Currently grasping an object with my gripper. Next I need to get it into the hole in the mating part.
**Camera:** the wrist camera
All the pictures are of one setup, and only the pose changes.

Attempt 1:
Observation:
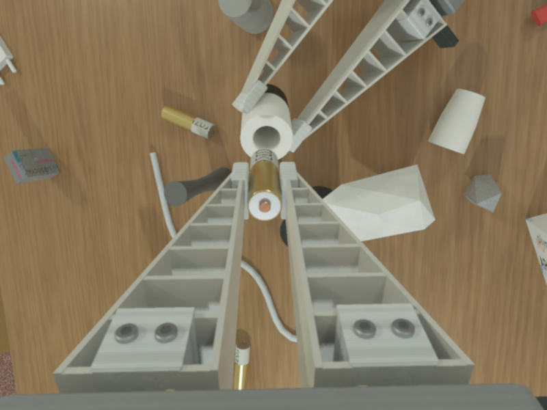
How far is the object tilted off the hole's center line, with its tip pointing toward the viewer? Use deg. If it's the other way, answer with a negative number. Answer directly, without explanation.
-8
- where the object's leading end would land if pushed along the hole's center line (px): (263, 140)

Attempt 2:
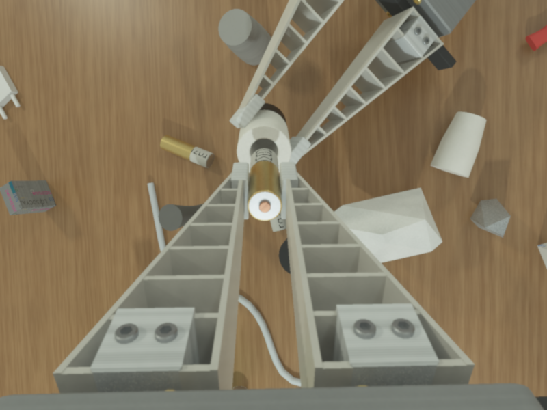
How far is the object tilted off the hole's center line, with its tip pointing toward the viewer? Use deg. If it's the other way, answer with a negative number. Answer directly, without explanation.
0
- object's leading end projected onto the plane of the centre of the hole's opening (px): (264, 152)

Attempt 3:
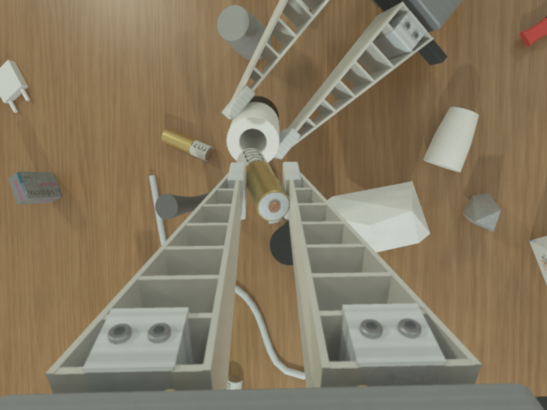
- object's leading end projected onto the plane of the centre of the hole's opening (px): (252, 145)

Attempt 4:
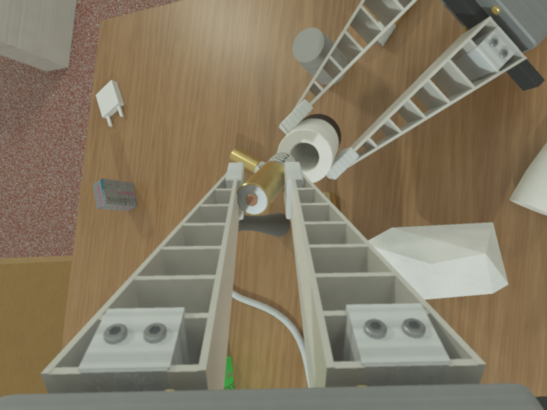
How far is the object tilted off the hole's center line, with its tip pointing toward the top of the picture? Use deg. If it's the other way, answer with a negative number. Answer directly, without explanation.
+1
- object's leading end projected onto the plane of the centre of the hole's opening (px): (286, 160)

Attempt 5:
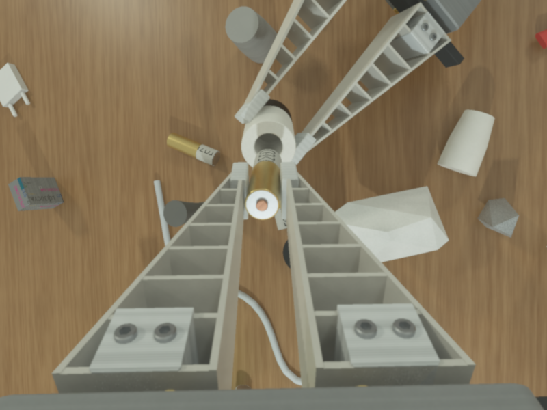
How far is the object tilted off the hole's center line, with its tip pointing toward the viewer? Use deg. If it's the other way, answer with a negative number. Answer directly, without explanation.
-1
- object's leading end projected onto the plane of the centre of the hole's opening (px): (268, 152)

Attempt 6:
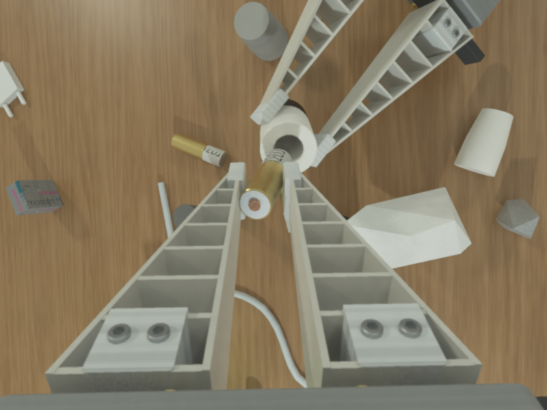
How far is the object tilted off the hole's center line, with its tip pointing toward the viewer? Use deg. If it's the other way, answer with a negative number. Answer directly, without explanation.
-2
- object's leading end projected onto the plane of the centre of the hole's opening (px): (278, 159)

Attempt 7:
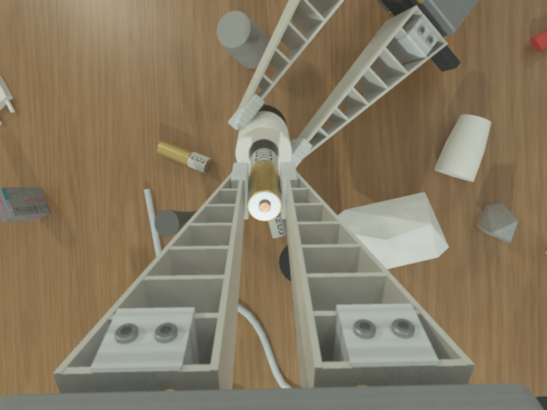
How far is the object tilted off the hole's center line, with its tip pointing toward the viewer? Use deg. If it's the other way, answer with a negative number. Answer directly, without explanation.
+1
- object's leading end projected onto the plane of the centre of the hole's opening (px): (264, 157)

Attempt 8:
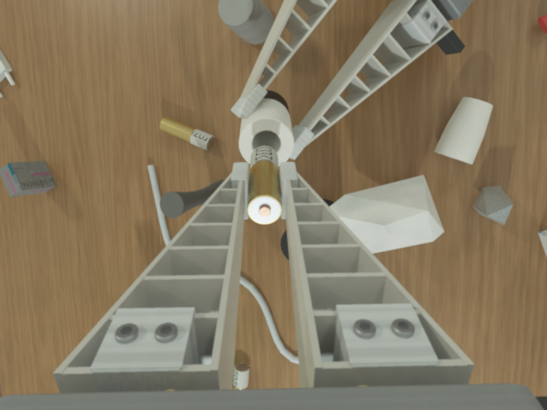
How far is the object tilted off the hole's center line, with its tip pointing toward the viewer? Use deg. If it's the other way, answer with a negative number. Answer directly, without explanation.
-1
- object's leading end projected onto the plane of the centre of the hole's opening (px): (264, 148)
